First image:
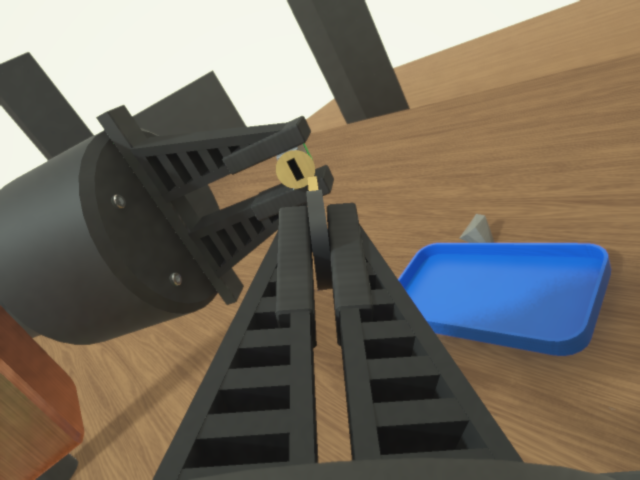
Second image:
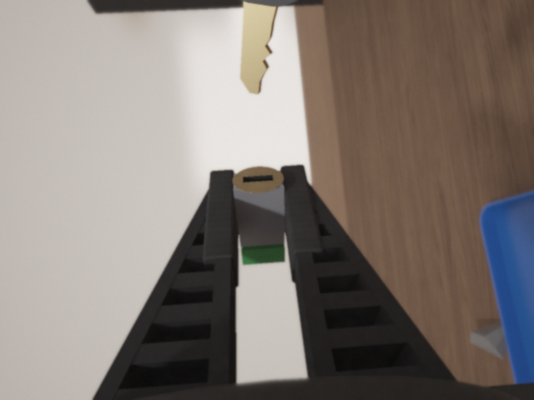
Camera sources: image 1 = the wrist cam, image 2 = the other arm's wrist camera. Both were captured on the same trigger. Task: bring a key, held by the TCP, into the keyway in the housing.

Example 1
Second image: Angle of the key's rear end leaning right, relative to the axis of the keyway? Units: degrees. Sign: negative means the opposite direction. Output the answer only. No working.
8
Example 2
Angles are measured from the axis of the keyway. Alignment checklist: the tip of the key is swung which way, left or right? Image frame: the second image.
left
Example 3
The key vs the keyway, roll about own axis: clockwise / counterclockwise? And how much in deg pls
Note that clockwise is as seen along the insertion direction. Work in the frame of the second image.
Clockwise, 20°
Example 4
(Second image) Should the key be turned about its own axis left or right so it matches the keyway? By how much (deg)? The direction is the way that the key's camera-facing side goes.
Right, 20°
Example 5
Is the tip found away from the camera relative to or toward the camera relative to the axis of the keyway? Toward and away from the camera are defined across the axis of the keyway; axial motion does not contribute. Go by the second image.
Away
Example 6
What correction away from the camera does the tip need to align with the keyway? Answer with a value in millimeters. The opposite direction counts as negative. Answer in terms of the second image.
-5.7
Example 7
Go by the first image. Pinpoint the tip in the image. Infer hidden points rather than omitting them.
[312, 183]
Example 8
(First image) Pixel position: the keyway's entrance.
[295, 169]
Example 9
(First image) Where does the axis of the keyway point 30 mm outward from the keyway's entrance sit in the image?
[292, 200]
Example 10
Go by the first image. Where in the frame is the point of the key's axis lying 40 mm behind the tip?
[322, 267]
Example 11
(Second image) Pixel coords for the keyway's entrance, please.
[258, 178]
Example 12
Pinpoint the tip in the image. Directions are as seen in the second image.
[255, 92]
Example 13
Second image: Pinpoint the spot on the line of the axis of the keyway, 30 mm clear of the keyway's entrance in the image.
[249, 58]
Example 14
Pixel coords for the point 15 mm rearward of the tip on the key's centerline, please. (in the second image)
[260, 23]
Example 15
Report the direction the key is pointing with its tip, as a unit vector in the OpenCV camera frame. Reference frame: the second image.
[-0.10, 0.81, 0.58]
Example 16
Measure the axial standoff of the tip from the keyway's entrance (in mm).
20.8 mm
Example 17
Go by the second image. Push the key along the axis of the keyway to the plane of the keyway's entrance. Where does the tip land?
[260, 167]
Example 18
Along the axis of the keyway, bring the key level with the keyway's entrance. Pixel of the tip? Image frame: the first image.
[311, 164]
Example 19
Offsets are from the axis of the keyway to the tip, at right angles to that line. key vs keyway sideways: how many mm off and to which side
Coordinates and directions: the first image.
5.5 mm, right
